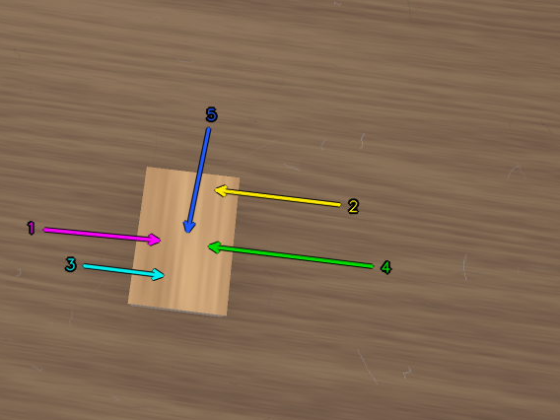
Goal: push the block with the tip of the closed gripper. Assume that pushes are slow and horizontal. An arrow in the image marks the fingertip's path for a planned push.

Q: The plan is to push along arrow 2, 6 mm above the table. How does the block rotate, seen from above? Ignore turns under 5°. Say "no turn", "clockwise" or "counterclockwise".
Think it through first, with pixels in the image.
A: The push goes from (339, 204) to (217, 190).
In the image, it goes mostly left.
The center of mass is at (184, 243).
The push's line passes above the center of mass.
Pushing left, above the center of mass, turns it counterclockwise.
Answer: counterclockwise
